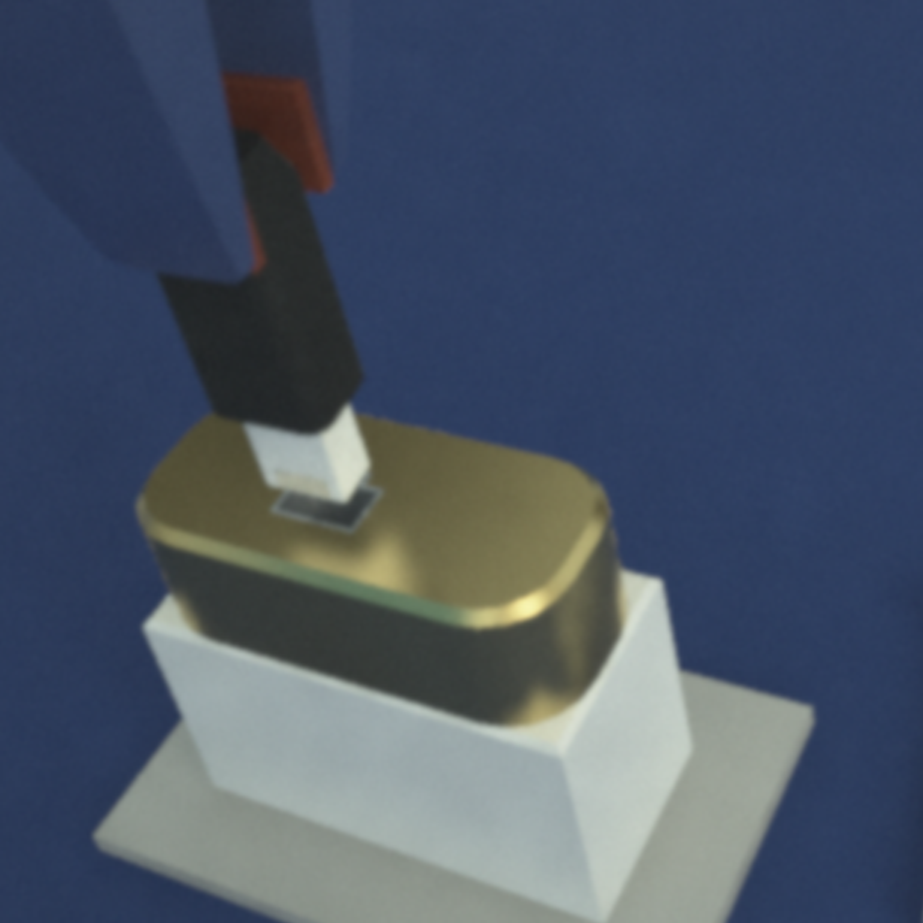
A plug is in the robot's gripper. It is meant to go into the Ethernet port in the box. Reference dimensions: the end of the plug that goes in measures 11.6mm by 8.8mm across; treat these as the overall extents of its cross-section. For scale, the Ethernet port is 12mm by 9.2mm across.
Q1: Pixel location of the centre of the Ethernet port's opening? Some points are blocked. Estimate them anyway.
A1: (327, 501)
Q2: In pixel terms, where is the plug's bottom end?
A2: (319, 476)
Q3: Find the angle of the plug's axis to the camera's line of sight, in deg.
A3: 46
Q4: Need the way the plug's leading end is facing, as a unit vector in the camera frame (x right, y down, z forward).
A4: [0.16, 0.75, 0.65]
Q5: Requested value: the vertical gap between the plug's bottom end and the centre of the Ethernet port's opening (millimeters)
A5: 6
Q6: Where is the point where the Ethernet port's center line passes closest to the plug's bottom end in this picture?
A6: (316, 469)
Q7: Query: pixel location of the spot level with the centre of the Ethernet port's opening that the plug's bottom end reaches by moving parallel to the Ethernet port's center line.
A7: (329, 507)
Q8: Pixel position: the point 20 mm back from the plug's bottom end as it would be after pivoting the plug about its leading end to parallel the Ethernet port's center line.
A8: (279, 357)
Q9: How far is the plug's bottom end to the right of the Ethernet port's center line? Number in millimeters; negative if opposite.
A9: 0
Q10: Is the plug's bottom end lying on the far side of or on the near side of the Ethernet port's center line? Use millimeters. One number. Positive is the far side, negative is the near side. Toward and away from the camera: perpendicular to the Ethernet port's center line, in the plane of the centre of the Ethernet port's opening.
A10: -1
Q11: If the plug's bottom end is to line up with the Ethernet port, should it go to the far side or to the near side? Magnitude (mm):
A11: 1 mm to the far side
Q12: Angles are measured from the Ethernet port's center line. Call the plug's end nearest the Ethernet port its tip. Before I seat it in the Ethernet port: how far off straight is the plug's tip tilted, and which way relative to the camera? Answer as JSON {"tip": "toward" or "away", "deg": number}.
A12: {"tip": "away", "deg": 4}
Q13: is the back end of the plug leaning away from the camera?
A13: no
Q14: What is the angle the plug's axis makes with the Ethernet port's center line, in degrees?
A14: 4
